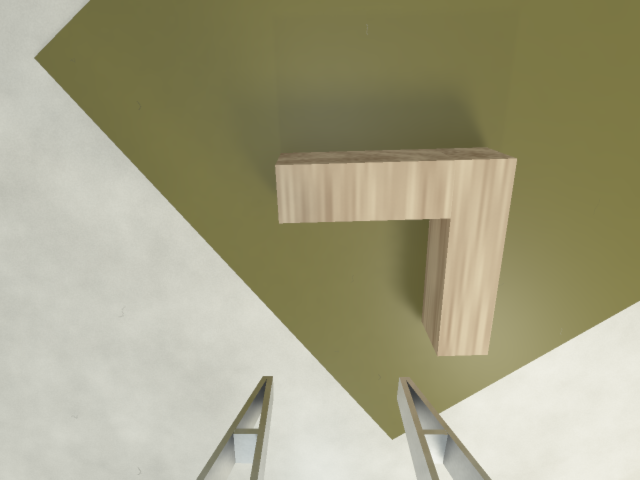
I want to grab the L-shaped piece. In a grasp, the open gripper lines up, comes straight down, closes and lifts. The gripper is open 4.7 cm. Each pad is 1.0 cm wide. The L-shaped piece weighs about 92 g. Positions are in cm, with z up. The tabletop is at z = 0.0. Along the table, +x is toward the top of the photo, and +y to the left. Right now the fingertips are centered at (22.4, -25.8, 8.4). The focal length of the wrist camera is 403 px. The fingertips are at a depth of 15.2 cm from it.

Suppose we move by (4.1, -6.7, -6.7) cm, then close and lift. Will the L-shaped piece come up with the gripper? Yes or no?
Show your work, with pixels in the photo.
Open fingertips: (417, 223) and (511, 225)
Their height above the table: 1.7 cm
Way in: clear.
The fingers overlap it by 1.6 cm from their tips.
Width at the pads: 2.6 cm
Once gripped, the pads press on it head-on.
Weight: about 92 g
Center of mass: (419, 224), 2.2 cm horizontally from the middle of where it's gripped
The pads can hold that.
Answer: Yes

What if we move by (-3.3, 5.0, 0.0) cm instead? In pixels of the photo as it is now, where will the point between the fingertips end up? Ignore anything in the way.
(211, 454)

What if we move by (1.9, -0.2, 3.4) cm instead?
(351, 418)

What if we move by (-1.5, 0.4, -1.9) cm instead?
(323, 385)

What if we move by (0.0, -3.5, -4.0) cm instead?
(405, 327)

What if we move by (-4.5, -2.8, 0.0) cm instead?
(401, 472)

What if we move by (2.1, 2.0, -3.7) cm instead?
(287, 292)

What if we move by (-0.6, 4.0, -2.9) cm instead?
(242, 354)
